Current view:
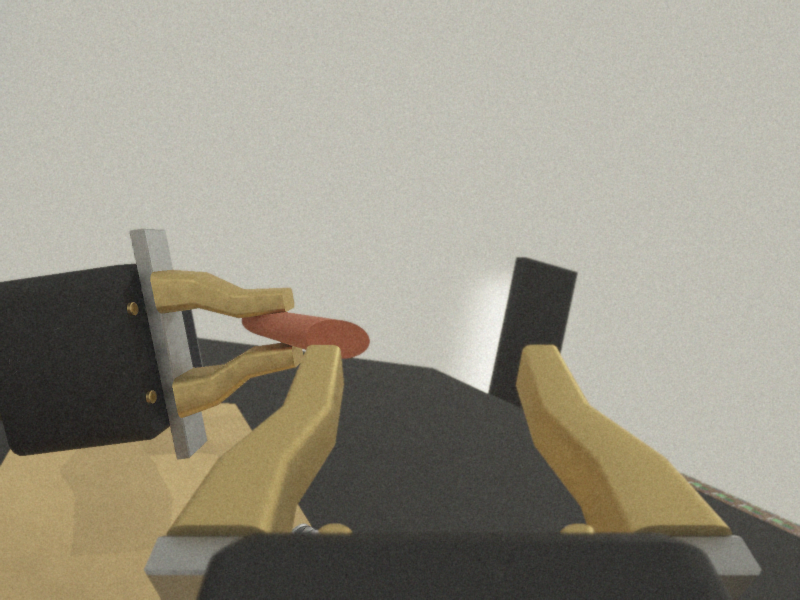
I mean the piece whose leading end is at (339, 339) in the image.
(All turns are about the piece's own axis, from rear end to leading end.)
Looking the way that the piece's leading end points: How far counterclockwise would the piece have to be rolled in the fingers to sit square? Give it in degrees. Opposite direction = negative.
-19.8
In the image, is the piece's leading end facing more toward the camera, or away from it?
Toward
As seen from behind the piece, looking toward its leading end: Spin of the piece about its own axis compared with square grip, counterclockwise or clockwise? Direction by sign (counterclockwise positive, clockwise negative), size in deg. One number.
19.8
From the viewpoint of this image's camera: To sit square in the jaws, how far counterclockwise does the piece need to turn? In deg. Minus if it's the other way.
19.8
